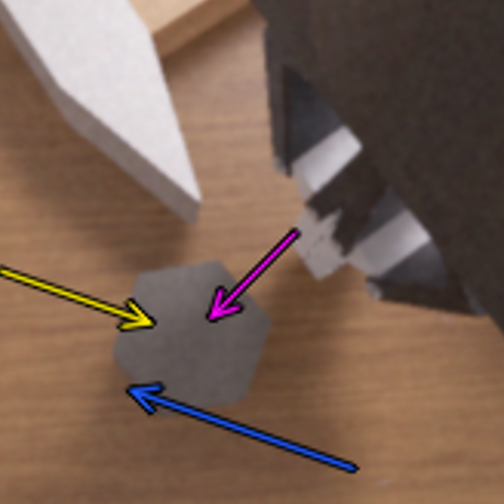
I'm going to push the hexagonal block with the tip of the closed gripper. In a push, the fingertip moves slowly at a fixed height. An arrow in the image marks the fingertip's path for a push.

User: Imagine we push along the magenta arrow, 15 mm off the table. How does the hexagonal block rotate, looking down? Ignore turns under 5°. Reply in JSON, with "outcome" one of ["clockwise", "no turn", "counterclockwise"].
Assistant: {"outcome": "no turn"}
